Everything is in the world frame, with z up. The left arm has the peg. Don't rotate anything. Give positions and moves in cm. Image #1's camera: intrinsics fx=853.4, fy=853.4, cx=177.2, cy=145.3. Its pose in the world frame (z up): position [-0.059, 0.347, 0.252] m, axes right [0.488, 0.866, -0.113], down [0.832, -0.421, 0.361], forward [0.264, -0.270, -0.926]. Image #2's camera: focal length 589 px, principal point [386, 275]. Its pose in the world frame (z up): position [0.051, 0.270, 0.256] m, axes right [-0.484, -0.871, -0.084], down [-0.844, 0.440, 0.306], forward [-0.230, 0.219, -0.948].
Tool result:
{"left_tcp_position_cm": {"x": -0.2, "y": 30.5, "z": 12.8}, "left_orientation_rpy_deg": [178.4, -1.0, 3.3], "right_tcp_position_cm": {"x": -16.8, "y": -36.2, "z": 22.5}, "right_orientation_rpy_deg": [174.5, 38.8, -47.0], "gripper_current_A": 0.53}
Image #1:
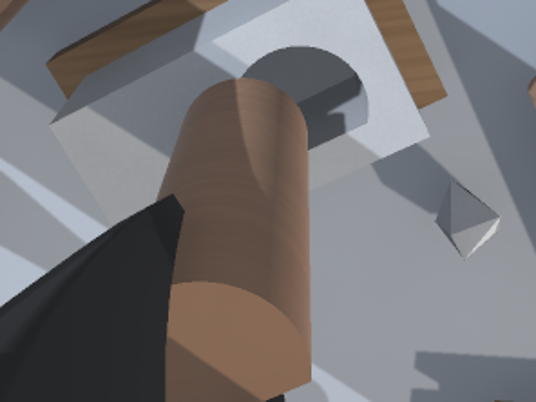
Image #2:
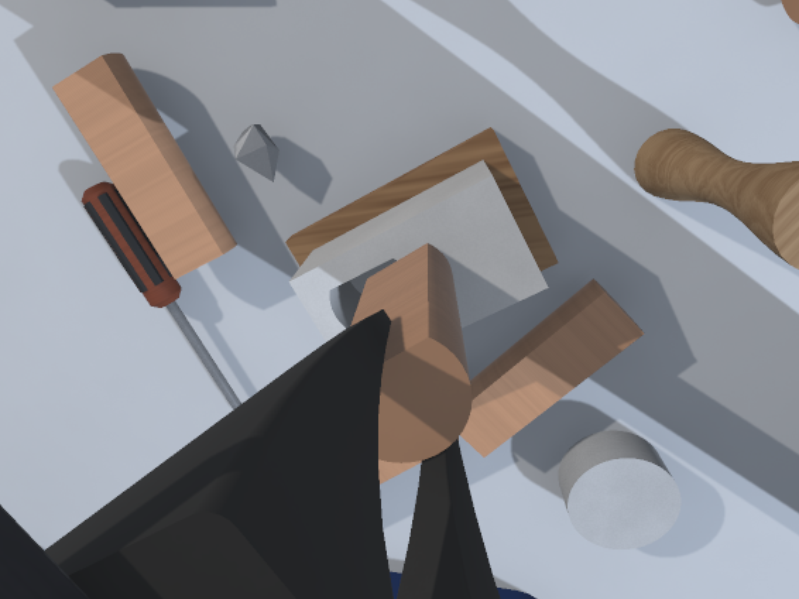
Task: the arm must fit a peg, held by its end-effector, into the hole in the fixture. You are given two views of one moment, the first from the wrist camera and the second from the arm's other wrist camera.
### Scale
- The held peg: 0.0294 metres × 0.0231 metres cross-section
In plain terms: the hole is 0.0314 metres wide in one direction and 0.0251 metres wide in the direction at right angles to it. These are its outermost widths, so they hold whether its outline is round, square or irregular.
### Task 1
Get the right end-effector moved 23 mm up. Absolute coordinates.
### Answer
{"x": -16.8, "y": -36.2, "z": 24.8}
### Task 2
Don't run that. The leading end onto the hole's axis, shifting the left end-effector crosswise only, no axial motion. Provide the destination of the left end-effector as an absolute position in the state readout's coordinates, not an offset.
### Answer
{"x": -0.2, "y": 31.9, "z": 12.8}
